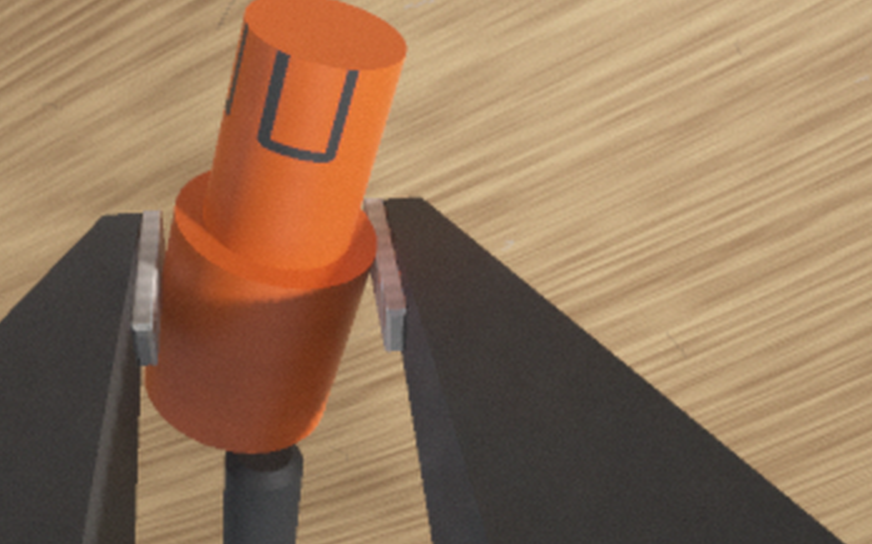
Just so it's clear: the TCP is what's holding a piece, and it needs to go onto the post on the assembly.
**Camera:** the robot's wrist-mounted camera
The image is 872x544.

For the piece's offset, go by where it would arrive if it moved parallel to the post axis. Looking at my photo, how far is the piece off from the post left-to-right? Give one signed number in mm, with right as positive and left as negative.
-3.9 mm

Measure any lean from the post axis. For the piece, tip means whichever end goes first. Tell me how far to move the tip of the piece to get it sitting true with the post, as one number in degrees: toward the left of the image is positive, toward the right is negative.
-9.0°
